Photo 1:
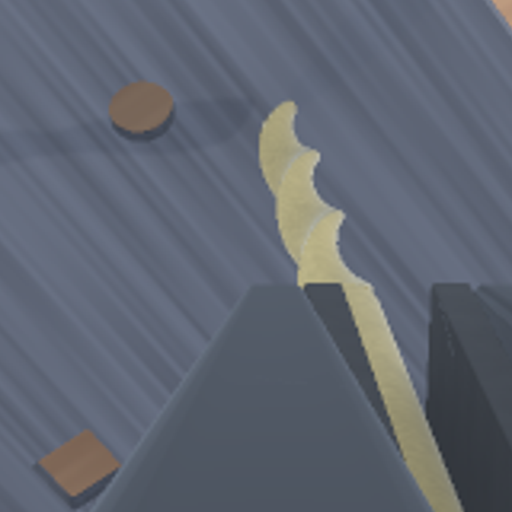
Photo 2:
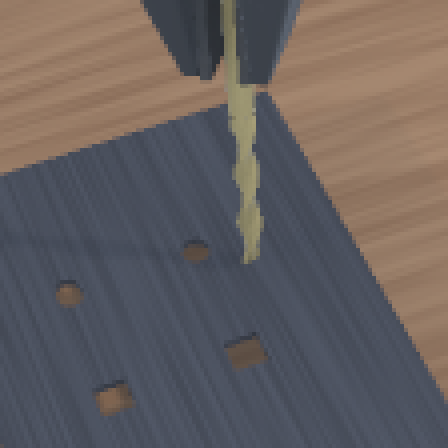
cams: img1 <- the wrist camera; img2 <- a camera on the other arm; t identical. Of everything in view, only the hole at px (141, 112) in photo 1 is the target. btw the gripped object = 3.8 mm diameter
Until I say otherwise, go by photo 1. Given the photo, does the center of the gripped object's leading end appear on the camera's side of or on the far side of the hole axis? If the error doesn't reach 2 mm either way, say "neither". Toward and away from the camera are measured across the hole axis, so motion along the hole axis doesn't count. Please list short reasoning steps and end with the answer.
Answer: Photo 1: leading end at (277, 123), hole at (141, 112)
Photo 2: leading end at (251, 256), hole at (195, 250)
Let g be the gap along the axis, d the offset away from photo 1's camera, and s the offset to the right in photo 1
s ≈ 8.5 mm
In photo 1 it looks 2.5 mm out along the axis: 0.46 g + 0.89 d - 0.08 s = 2.5
In photo 2 it looks -1.6 mm out along the axis: 0.63 g - 0.78 d - 0.05 s = -1.6
Solving: g = 1.6 mm, d = 2.8 mm
Answer: far side
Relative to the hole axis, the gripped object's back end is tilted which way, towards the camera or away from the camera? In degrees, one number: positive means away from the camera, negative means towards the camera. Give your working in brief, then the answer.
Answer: Leading end at (277, 123)
20 mm back along its center line: (320, 248)
If it were straight, that would be at (339, 290)
The difference has a component of 43.3 px towards the camera
At about 15.69 px/mm, that's 43.3 / 15.69 = 2.8 mm
Its back end leans asin(2.8 / 20) = 8° that way, so its leading end points away from the camera
Answer: -8
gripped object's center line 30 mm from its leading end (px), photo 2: (241, 101)
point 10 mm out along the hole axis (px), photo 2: (192, 208)
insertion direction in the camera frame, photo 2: [-0.03, 0.61, 0.79]
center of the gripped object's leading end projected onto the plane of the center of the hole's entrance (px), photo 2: (251, 262)
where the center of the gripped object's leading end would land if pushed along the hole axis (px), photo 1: (273, 113)
